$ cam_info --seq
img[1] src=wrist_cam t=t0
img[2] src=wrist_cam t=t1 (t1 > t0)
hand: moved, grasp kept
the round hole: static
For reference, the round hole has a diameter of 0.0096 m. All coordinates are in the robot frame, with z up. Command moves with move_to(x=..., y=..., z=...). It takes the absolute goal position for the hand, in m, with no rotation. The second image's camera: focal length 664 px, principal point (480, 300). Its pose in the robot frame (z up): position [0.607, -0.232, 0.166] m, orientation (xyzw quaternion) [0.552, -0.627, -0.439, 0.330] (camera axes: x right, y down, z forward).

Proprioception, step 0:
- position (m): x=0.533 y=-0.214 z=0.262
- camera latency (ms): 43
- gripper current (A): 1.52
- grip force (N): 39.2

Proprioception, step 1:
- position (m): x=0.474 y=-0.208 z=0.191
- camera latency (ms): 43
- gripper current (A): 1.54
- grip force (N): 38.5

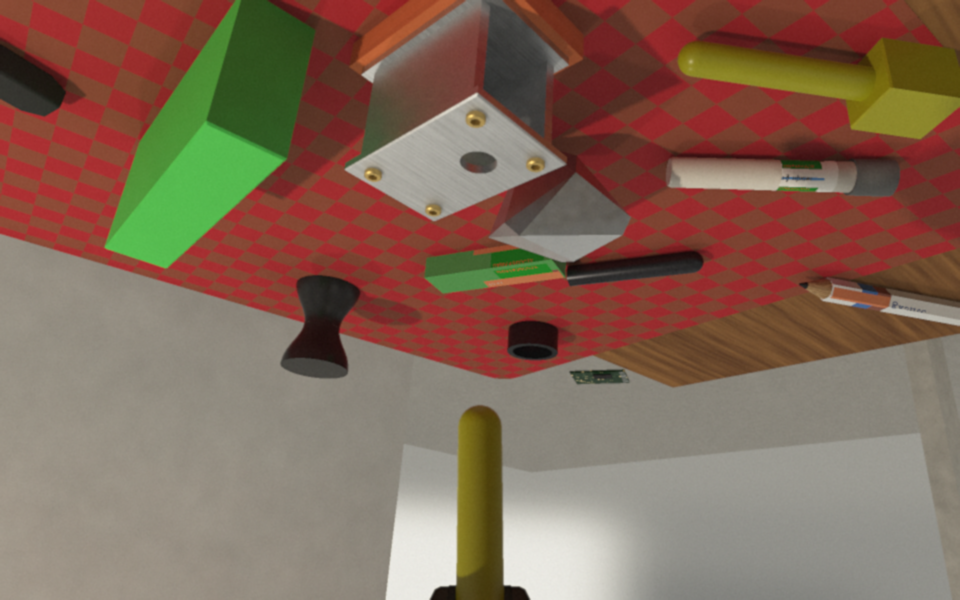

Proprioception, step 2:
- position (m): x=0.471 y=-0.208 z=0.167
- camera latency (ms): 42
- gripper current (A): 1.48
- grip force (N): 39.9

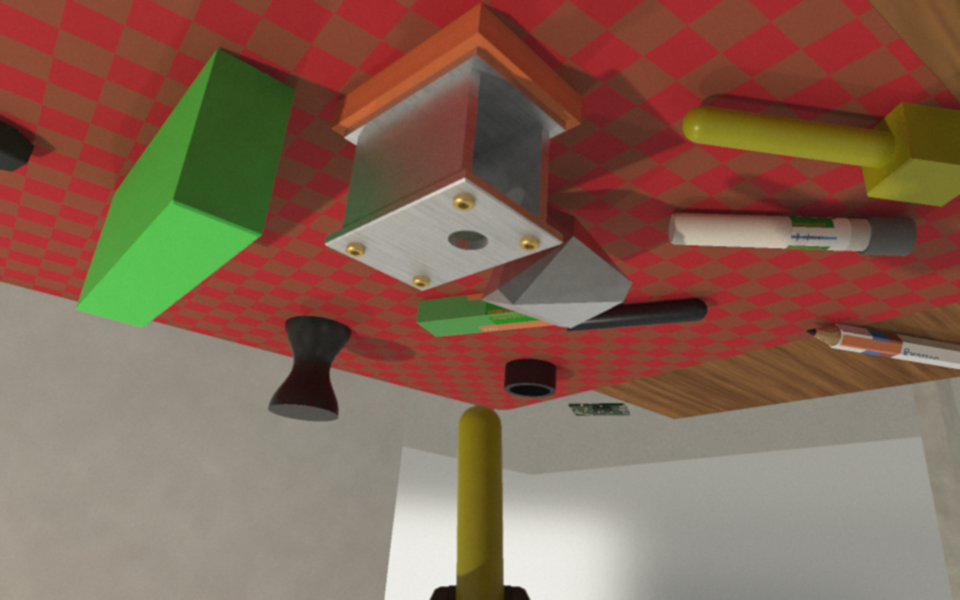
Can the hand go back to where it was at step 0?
move_to(x=0.533, y=-0.214, z=0.262)
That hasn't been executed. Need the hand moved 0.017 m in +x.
move_to(x=0.488, y=-0.208, z=0.167)
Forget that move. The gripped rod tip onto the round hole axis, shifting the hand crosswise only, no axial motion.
move_to(x=0.470, y=-0.202, z=0.167)
